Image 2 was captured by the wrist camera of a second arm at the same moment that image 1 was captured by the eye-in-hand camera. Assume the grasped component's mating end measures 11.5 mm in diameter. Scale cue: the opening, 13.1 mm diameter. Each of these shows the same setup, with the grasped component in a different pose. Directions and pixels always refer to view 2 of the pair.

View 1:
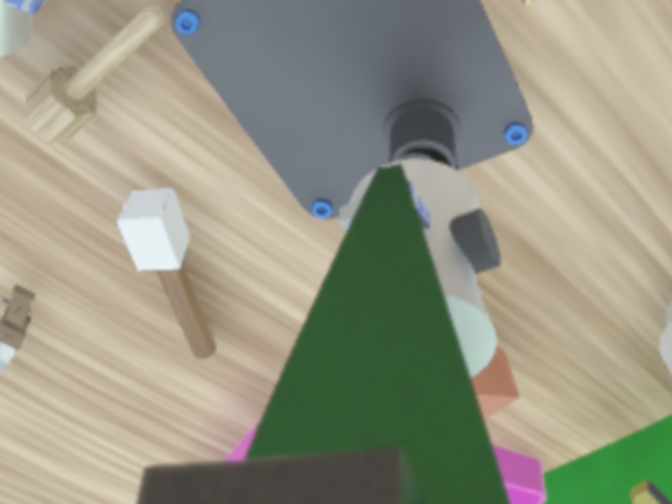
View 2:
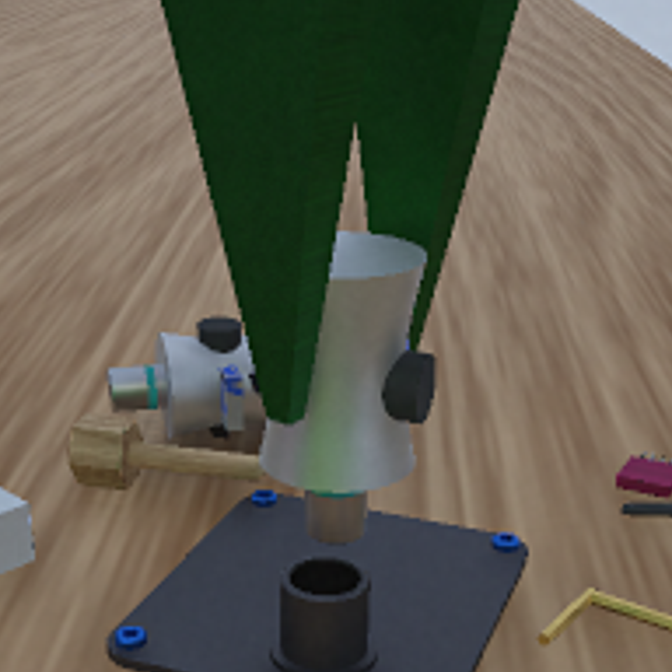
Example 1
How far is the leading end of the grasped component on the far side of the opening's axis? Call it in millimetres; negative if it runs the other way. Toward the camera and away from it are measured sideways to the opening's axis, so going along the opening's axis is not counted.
5
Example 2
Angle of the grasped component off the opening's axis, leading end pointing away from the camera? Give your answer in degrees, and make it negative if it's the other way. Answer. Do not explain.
0.0
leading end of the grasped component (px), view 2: (335, 530)
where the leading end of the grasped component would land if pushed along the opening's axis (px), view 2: (334, 563)
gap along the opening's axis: 7 mm

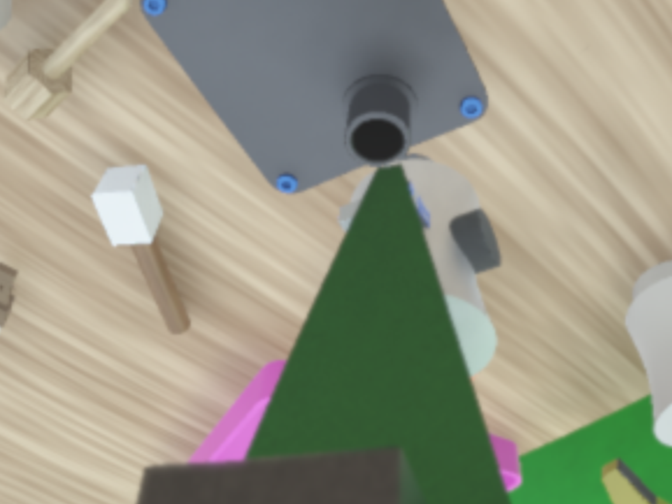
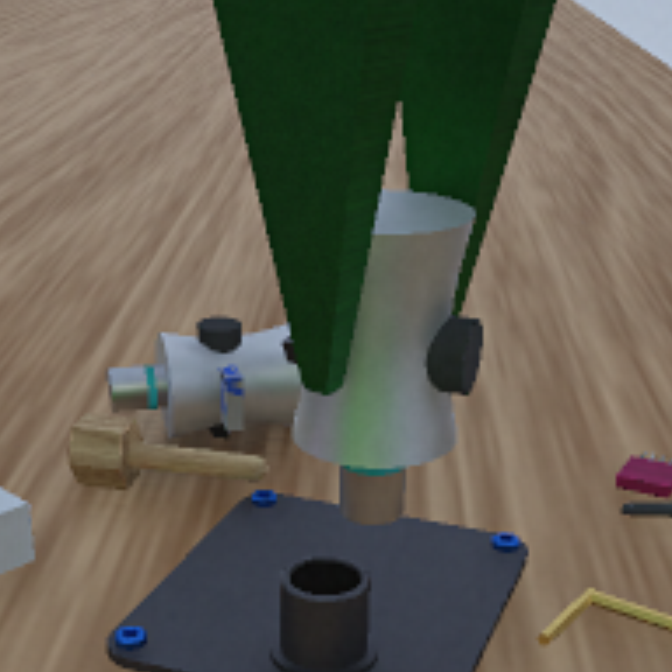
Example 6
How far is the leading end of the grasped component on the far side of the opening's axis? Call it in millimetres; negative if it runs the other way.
-5
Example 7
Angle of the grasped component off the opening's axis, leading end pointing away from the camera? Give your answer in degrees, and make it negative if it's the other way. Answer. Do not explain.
0.0
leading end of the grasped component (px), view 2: (371, 510)
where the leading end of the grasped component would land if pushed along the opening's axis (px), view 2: (368, 591)
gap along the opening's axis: 16 mm

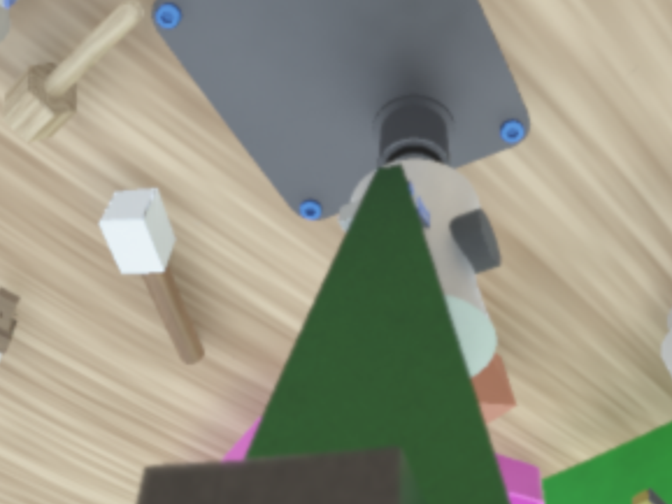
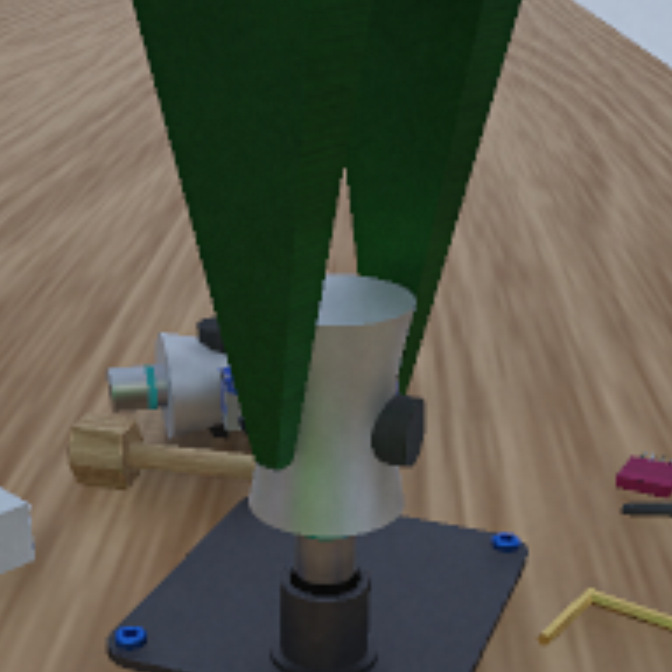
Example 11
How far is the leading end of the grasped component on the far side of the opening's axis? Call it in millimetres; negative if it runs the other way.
0
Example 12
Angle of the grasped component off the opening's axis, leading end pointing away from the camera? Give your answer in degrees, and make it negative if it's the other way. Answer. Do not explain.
0.0
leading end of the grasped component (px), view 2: (325, 570)
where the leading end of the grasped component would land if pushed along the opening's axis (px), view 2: (325, 576)
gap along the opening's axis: 1 mm

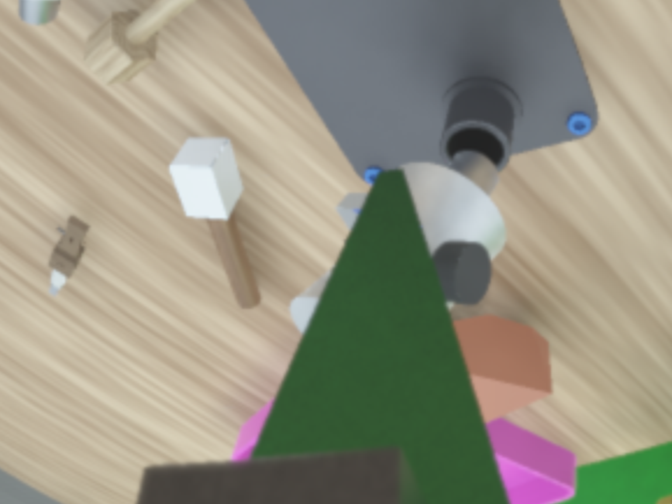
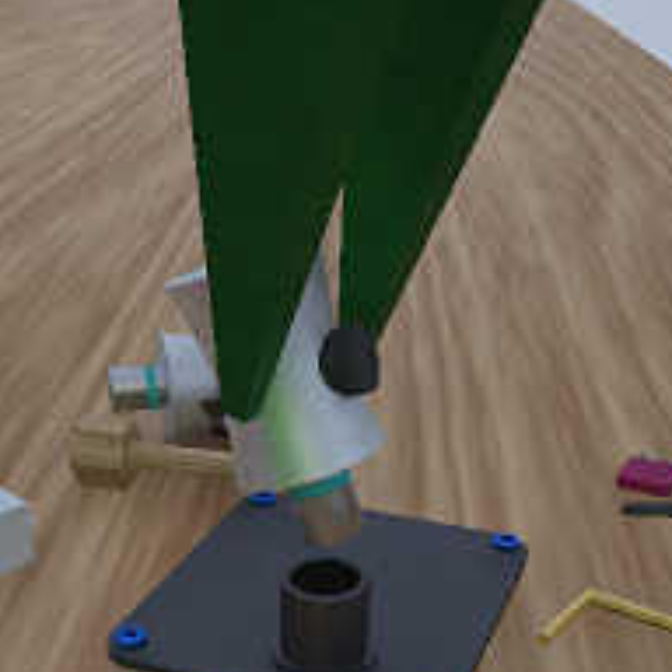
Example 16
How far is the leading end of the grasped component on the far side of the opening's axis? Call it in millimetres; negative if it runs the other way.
0
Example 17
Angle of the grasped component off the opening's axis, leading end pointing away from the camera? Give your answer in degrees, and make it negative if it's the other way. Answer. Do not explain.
-9.9
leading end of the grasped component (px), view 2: (336, 534)
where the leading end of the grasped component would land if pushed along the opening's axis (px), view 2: (335, 575)
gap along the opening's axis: 9 mm

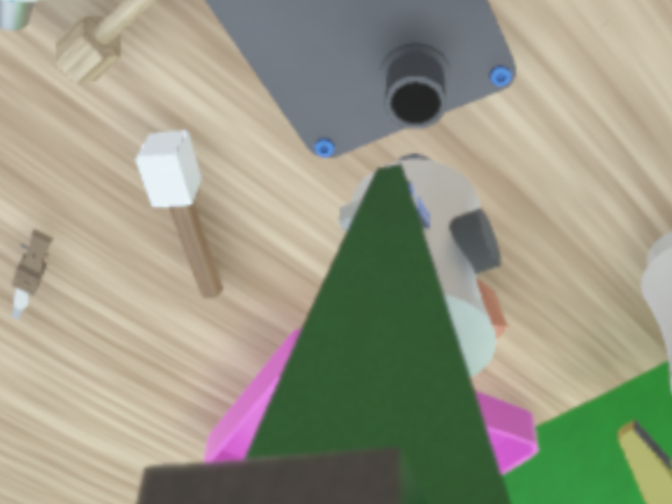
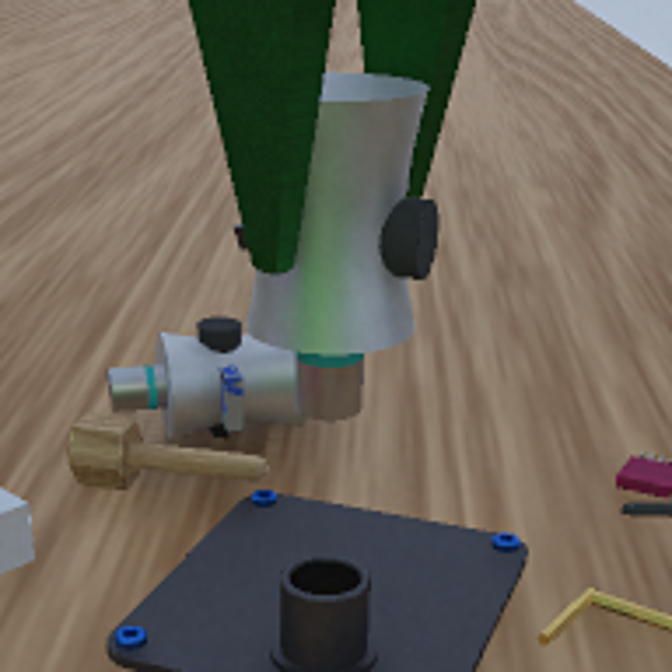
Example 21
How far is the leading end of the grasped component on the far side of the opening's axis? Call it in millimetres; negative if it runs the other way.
1
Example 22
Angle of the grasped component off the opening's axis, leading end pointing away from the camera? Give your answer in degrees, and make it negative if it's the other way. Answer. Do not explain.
0.0
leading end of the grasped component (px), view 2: (328, 408)
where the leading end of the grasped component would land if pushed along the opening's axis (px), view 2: (326, 574)
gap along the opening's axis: 33 mm
